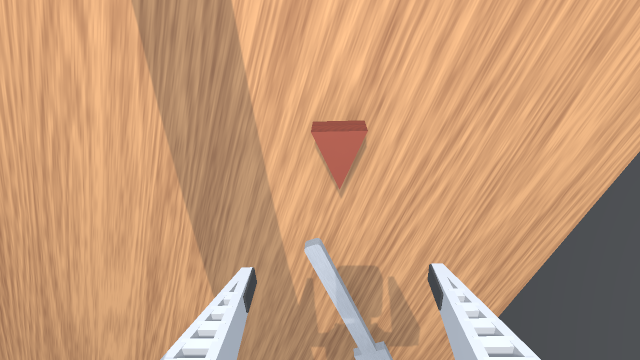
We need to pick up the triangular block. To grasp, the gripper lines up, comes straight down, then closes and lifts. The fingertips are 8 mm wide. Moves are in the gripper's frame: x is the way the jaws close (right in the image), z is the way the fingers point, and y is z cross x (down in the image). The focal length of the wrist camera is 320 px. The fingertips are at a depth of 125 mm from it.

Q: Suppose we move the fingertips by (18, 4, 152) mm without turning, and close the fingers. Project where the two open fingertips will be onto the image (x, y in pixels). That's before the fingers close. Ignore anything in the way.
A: (317, 146) and (400, 142)

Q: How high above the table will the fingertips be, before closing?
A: 9 mm

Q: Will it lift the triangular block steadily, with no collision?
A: Yes

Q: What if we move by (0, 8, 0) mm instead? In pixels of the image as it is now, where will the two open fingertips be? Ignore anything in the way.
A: (258, 290) and (426, 287)

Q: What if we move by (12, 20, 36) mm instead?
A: (298, 254) and (428, 252)
